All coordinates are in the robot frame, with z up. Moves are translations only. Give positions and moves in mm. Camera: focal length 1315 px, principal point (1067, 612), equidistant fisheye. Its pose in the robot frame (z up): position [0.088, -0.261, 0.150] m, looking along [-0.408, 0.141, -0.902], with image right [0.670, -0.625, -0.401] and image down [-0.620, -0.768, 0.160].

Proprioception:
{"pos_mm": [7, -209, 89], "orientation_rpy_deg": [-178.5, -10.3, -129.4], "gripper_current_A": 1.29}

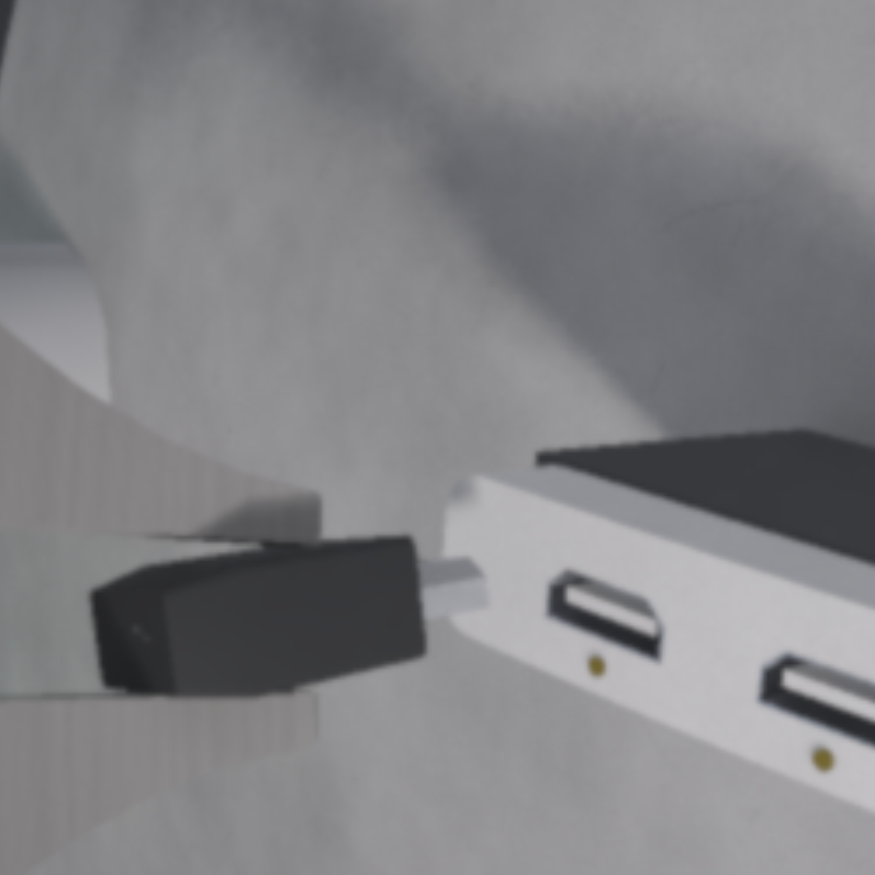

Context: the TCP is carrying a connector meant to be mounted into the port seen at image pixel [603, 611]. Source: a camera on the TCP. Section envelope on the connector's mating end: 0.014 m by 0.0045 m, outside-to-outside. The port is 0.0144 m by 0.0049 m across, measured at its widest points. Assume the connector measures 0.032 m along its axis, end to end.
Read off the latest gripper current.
1.29 A

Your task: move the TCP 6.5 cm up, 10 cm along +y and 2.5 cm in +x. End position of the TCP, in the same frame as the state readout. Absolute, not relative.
[32, -109, 154]
